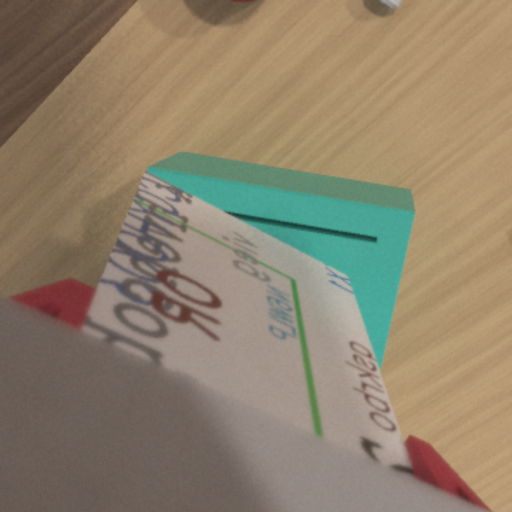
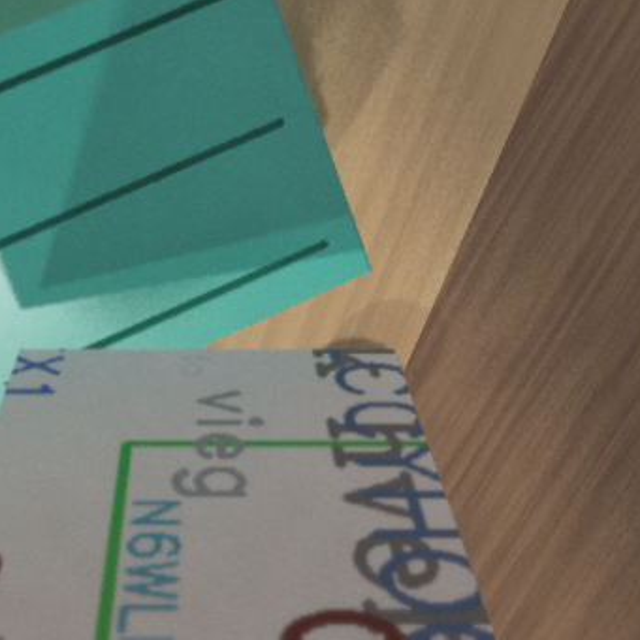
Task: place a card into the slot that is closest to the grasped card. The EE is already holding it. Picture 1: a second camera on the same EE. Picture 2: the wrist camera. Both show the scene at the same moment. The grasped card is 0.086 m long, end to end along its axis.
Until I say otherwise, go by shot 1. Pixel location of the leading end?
[249, 227]
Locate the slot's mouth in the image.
[269, 222]
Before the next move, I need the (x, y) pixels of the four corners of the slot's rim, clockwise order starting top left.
[168, 201], [373, 236], [372, 242], [167, 207]
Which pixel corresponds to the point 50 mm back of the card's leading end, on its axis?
[253, 312]
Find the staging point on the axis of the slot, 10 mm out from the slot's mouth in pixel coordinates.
[263, 230]
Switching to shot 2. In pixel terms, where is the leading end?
[207, 350]
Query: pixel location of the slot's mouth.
[170, 313]
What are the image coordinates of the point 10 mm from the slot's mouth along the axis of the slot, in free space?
[182, 346]
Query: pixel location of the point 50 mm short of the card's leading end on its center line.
[207, 614]
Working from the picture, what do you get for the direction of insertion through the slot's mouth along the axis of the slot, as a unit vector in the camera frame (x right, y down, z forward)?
[-0.20, -0.26, 0.95]
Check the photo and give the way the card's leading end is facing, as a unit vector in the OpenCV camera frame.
[0.00, -0.25, 0.97]
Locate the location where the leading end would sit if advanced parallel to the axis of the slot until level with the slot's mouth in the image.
[190, 309]
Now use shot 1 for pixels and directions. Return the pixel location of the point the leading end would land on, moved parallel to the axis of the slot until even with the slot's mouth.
[257, 216]
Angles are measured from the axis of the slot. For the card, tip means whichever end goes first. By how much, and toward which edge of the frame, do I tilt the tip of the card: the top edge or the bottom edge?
6.2° toward the bottom edge
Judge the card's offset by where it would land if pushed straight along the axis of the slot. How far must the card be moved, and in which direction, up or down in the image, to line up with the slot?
1.2 mm down
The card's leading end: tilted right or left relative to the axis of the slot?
Left
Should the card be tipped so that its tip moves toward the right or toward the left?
Its tip should move toward the right.
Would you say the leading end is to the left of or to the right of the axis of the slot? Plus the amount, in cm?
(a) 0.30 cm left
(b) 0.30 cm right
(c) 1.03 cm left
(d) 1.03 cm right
a
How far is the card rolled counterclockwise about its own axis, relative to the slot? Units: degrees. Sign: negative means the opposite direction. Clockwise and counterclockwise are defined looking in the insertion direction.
-20.8
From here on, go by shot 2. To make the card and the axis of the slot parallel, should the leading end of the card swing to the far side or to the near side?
Near side
